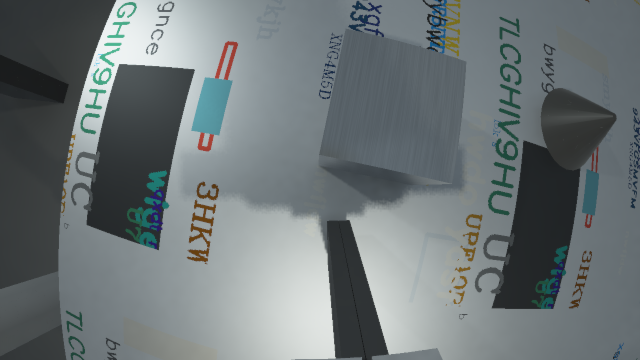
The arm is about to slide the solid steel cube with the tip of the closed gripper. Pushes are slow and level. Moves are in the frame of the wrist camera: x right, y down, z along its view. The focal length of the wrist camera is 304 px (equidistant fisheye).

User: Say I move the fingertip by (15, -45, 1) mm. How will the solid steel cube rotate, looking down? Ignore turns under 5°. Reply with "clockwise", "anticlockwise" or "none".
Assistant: none

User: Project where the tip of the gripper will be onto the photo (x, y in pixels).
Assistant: (369, 149)

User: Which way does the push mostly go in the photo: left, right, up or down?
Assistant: up

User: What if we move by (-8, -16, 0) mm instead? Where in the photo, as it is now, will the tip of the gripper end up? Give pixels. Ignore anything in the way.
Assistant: (320, 209)

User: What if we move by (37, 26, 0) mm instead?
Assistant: (409, 287)

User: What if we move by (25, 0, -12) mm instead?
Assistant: (393, 245)
